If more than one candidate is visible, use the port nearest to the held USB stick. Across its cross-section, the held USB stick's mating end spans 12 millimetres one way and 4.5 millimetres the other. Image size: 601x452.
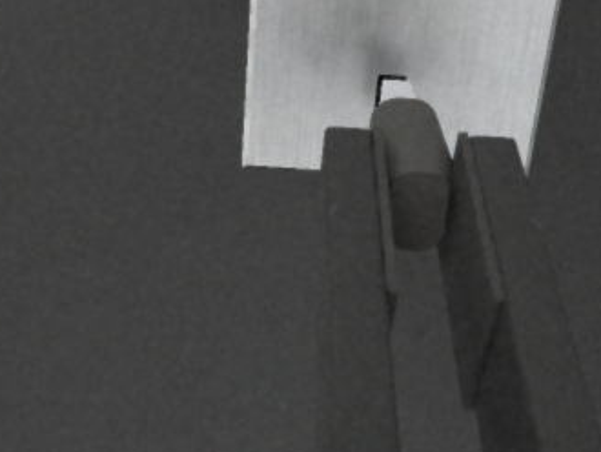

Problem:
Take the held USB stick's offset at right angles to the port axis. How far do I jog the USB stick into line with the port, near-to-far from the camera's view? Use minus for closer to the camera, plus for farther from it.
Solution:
+2.5 mm
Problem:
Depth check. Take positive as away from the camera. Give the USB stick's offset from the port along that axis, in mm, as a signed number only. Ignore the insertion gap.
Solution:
-2.5
